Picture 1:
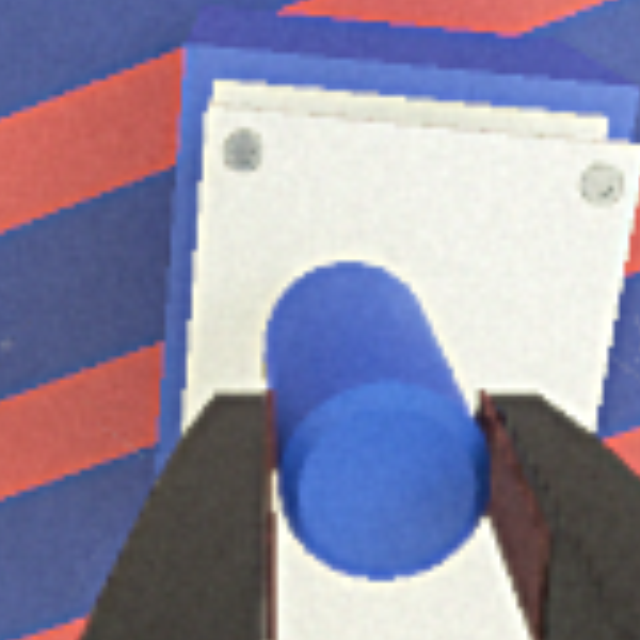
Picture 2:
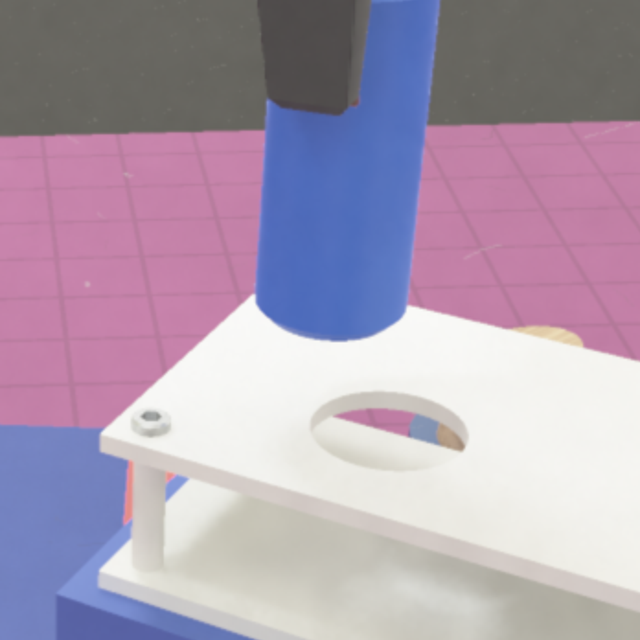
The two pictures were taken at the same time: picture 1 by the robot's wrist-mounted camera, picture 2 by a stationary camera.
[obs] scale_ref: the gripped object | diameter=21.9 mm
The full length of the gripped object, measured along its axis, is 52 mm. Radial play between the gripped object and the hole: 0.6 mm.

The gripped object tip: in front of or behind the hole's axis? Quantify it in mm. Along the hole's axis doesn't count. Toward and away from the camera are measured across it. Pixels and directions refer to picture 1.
10.2 mm in front
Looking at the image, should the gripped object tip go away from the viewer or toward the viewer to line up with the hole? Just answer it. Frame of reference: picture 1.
away
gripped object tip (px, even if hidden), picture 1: [345, 337]
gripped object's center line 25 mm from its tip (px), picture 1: [363, 401]
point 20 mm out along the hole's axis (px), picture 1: [346, 418]
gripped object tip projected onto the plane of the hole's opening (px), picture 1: [339, 302]
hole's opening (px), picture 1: [339, 370]
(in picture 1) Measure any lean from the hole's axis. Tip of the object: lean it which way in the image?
Right
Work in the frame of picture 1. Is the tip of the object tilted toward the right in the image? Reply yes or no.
no
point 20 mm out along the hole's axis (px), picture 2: [400, 309]
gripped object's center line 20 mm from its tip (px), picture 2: [340, 185]
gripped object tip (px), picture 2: [329, 314]
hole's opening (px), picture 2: [388, 429]
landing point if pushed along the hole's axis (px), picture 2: [321, 415]
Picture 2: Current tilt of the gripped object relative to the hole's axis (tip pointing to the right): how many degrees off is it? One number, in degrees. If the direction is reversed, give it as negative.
-1
